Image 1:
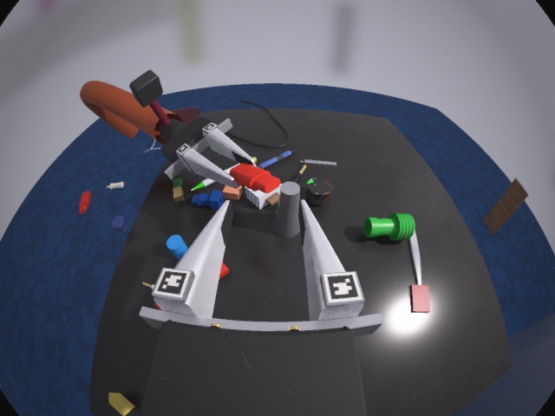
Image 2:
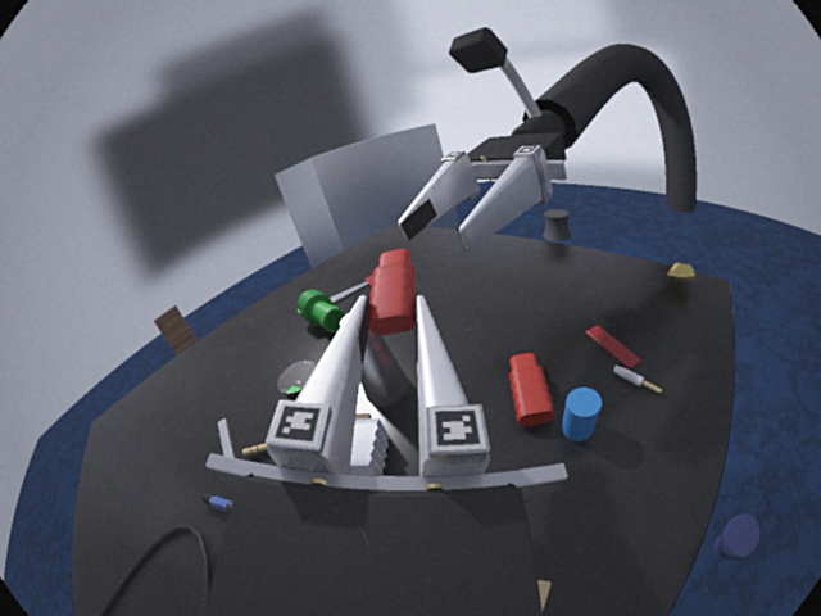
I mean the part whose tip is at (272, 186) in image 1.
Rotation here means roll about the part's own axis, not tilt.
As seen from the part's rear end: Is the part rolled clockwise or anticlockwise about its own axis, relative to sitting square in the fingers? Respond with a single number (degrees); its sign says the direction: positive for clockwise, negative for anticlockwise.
-15
